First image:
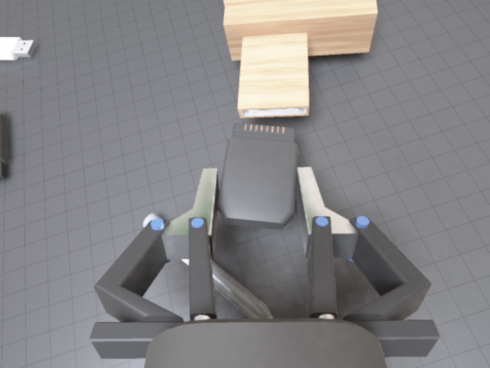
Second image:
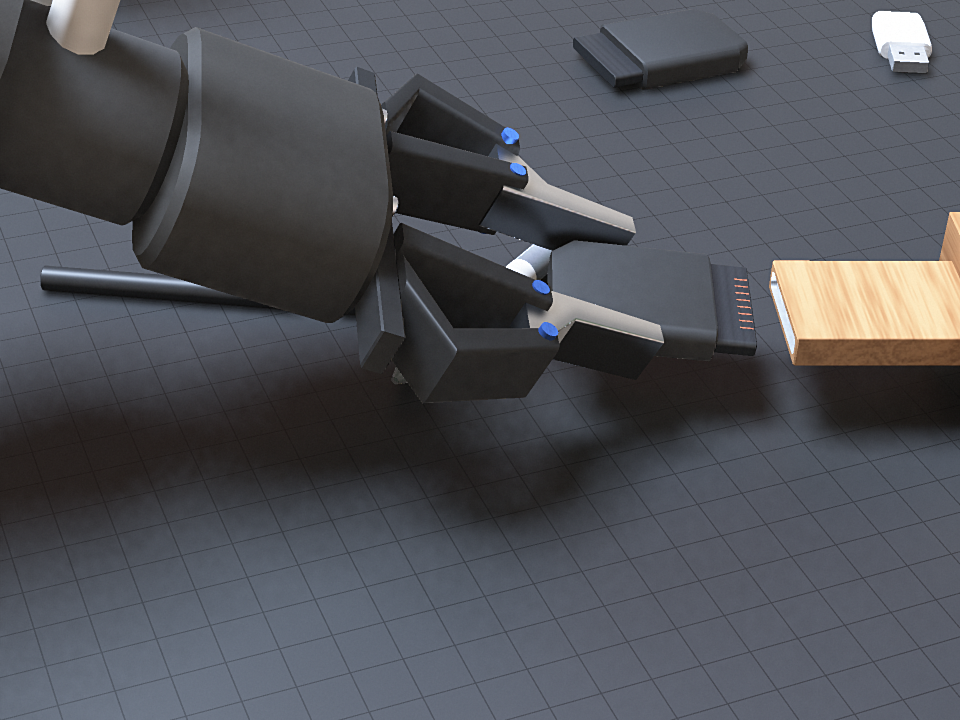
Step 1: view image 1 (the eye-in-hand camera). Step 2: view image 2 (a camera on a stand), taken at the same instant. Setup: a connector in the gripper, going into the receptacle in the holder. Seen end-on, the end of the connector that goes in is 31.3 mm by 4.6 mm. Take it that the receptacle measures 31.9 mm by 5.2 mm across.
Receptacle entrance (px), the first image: (273, 112)
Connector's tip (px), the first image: (264, 127)
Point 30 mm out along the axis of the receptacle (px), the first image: (272, 164)
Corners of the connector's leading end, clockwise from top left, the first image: (233, 122), (296, 127), (295, 133), (233, 128)
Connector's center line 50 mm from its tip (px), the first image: (254, 218)
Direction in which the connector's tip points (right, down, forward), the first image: [0.11, -0.87, 0.48]
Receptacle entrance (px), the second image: (782, 311)
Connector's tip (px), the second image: (750, 311)
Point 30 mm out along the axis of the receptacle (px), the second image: (667, 311)
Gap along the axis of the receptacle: 7 mm
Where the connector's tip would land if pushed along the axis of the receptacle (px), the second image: (778, 311)
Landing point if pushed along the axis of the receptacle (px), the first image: (265, 115)
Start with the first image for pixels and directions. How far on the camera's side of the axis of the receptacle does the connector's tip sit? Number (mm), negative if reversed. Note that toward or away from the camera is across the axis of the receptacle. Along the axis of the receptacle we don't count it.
-3
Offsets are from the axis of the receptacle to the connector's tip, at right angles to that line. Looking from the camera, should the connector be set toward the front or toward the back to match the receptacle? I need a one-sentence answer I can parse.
It should be set toward the front.
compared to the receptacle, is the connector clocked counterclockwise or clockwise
clockwise
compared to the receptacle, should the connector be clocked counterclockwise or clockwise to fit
counterclockwise
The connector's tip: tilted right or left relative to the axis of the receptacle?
Right
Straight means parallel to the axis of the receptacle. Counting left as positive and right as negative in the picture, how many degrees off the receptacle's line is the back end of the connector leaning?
3.3°
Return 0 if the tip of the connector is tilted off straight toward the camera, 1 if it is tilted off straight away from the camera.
1
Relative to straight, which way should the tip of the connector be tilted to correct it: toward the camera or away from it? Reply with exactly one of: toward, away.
toward
